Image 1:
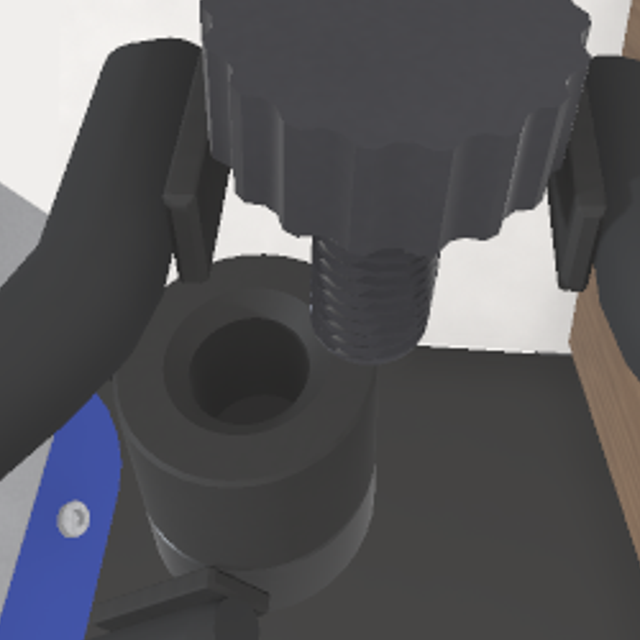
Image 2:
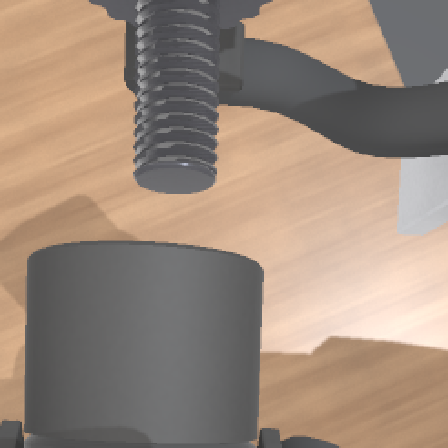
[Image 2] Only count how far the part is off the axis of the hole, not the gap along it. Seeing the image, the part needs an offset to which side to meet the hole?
The left
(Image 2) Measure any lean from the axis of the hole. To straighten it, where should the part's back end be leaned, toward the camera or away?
It should be leaned toward the camera.
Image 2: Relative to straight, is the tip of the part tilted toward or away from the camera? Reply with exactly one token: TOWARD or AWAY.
TOWARD
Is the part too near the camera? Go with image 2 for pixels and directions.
No
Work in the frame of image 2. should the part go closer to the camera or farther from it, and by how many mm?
closer to the camera, 11.1 mm
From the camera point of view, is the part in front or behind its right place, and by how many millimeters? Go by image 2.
Behind, 11.1 mm
